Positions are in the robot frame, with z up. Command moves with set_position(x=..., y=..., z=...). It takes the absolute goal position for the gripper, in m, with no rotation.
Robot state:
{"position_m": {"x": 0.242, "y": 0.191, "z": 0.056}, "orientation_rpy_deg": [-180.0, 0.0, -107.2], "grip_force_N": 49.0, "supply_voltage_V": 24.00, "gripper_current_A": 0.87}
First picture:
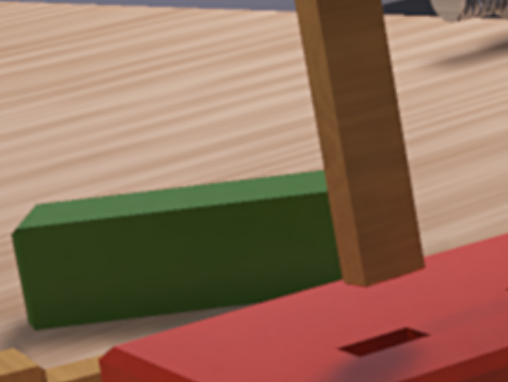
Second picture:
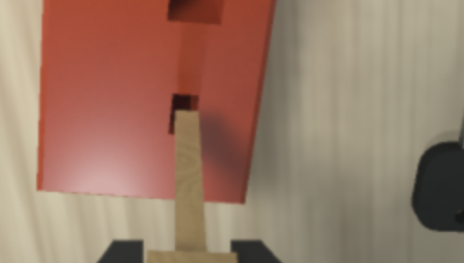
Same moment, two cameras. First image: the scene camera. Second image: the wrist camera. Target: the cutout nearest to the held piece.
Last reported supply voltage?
24.00 V
